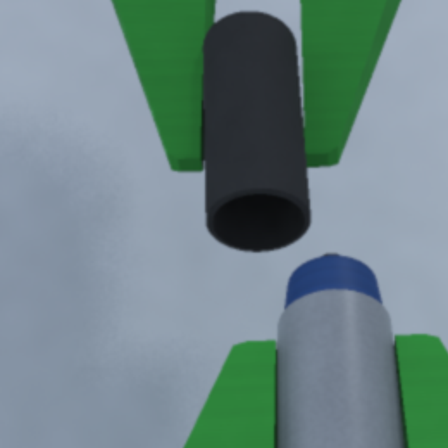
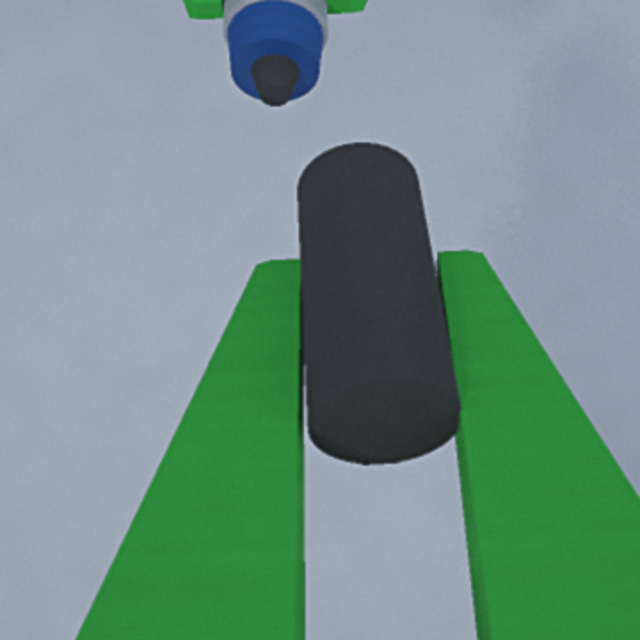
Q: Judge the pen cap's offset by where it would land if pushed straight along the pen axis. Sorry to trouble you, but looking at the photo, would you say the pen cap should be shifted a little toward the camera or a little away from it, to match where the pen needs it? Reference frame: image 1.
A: toward
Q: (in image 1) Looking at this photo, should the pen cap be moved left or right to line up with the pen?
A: It should be moved right.
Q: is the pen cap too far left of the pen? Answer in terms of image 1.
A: yes
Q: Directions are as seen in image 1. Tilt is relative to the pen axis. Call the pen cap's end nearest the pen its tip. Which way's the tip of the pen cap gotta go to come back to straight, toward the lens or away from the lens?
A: Toward
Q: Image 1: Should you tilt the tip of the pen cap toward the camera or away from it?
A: toward
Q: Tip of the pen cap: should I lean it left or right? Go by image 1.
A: Left.
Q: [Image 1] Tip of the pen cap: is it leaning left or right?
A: Right.
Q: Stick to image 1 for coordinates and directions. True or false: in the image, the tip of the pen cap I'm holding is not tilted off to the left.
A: True
